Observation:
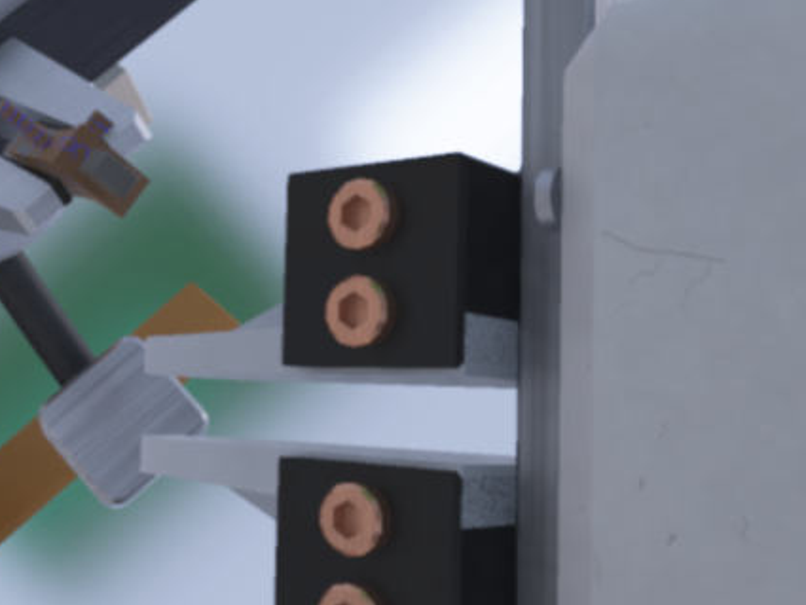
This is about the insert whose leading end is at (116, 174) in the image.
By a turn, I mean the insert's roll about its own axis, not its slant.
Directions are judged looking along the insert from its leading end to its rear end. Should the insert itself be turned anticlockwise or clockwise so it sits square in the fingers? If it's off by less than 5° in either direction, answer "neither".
clockwise

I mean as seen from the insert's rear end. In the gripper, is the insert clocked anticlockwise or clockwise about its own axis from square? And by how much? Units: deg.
15° clockwise

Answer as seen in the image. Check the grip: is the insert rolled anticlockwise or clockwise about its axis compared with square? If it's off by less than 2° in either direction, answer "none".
anticlockwise

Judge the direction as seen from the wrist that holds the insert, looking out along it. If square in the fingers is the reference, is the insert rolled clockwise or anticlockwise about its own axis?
clockwise
